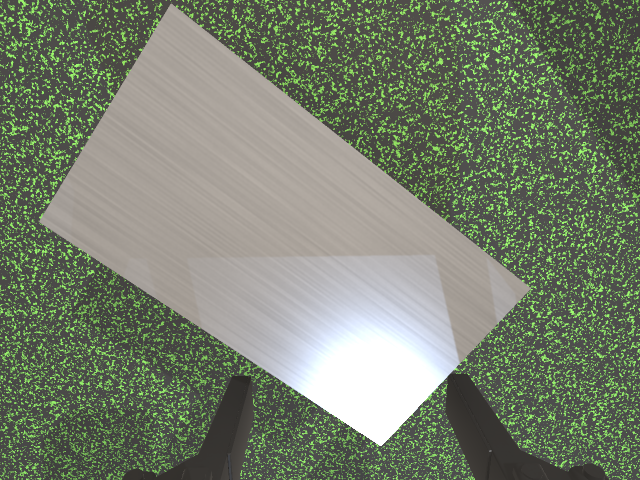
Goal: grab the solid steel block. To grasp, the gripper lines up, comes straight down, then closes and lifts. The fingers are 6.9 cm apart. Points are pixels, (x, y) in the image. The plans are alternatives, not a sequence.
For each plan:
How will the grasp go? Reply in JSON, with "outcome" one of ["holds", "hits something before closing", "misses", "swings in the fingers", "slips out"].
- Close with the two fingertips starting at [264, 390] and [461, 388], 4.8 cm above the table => {"outcome": "slips out"}
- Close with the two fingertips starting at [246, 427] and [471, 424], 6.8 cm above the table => {"outcome": "slips out"}
